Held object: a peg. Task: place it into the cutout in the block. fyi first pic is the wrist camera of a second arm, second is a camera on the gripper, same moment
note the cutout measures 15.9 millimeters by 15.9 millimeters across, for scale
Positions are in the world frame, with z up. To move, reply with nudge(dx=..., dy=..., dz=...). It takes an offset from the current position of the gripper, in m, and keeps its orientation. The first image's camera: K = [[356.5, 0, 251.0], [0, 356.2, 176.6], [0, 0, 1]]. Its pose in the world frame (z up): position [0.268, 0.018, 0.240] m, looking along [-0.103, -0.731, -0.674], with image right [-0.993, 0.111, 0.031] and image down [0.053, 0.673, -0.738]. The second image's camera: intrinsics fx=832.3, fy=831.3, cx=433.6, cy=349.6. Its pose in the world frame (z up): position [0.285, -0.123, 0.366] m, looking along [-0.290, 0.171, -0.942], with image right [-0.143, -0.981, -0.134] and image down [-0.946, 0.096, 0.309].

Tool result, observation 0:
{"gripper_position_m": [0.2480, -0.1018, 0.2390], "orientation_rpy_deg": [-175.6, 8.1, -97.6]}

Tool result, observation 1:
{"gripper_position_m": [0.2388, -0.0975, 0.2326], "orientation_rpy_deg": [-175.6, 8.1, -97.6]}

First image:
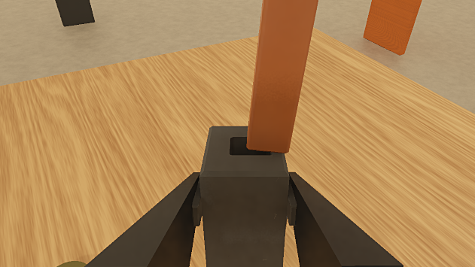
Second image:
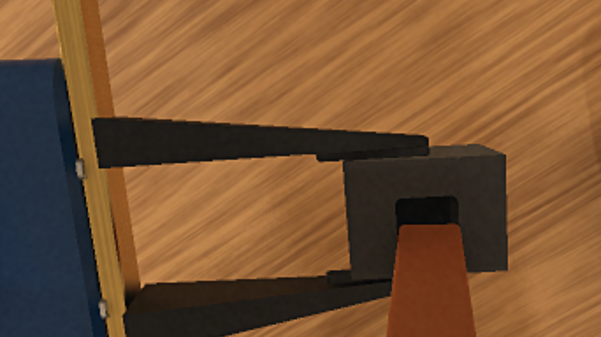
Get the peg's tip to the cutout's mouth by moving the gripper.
nudge(dx=0.0061, dy=-0.0002, dz=-0.0013)

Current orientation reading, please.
[-175.6, 8.1, -97.6]

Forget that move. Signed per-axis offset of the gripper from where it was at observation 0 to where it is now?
[-0.0092, 0.0043, -0.0064]
